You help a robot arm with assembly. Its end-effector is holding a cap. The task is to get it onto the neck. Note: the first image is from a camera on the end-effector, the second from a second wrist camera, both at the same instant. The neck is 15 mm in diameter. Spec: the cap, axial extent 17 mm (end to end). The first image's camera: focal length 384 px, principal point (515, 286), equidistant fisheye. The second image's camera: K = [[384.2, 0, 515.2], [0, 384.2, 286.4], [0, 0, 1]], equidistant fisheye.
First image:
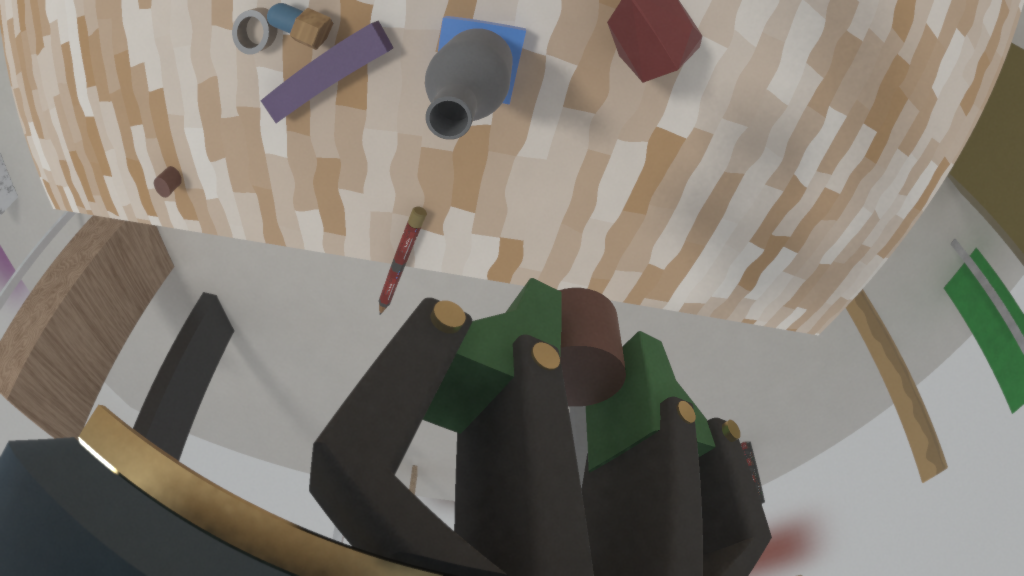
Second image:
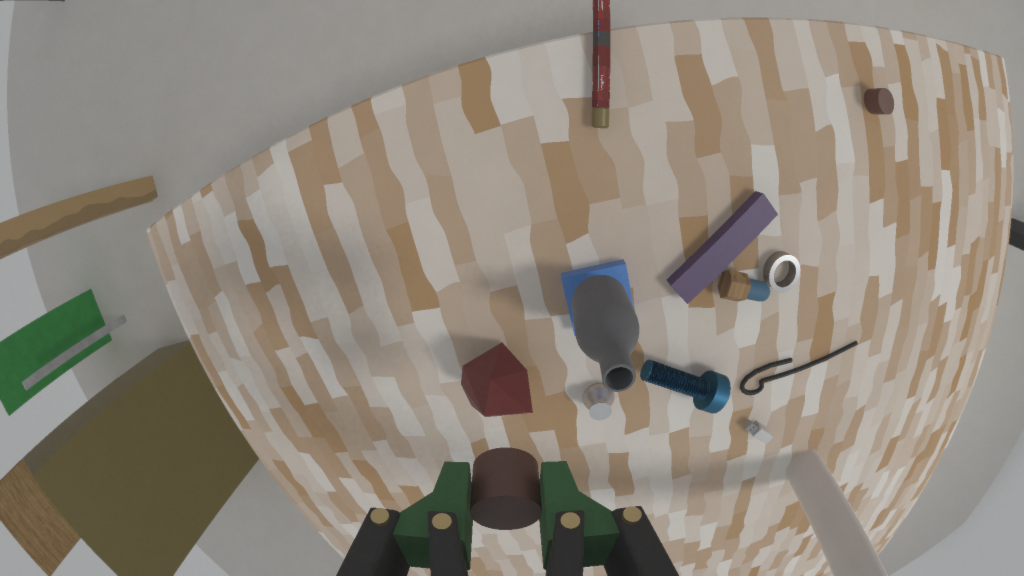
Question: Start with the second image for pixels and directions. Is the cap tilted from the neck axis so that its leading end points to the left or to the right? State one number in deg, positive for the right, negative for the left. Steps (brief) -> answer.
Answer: Leading end at (505, 466)
10 mm back along its center line: (505, 493)
If it were straight, that would be at (501, 491)
The difference has a component of 3.8 px to the right
At about 3.47 px/mm, that's 3.8 / 3.47 = 1.1 mm
Its back end leans asin(1.1 / 10) = 6° that way, so its leading end points to the left
So: -6
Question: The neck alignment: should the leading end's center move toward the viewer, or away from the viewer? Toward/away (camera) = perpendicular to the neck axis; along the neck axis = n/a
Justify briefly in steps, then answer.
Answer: The second image: leading end at (505, 466), neck at (619, 378)
The first image: leading end at (574, 320), neck at (448, 118)
Let g be the gap along the axis, d the offset away from the second image's camera, and s the offset to the right in the second image
s ≈ -41.9 mm
In the second image it looks 19.0 mm out along the axis: 0.59 g + 0.79 d + 0.17 s = 19.0
In the first image it looks 27.8 mm out along the axis: 0.39 g - 0.91 d + 0.13 s = 27.8
Solving: g = 59.2 mm, d = -11.2 mm
So: Away
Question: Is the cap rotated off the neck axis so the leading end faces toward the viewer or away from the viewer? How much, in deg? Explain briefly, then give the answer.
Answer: Leading end at (505, 466)
10 mm back along its center line: (505, 493)
If it were straight, that would be at (501, 491)
The difference has a component of 2.0 px away from the viewer
At about 2.14 px/mm, that's 2.0 / 2.14 = 0.9 mm
Its back end leans asin(0.9 / 10) = 5° that way, so its leading end points toward the viewer
So: 5° toward
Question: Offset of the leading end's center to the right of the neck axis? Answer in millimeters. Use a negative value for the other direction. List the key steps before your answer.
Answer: Leading end at (505, 466), neck at (619, 378)
Gap along the axis ≈ 59.1 mm
Pushed straight on, it lands at (521, 363)
Its miss has a component of 97.3 px to the left
Scale that way ≈ 2.32 px/mm
Offset = 97.3 / 2.32 = 41.9 mm
So: -41.9
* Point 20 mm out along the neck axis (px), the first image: (436, 145)
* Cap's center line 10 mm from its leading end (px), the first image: (575, 352)
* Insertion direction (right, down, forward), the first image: [0.02, -0.72, 0.70]
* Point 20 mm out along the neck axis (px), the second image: (625, 407)
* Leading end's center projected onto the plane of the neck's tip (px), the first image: (558, 185)
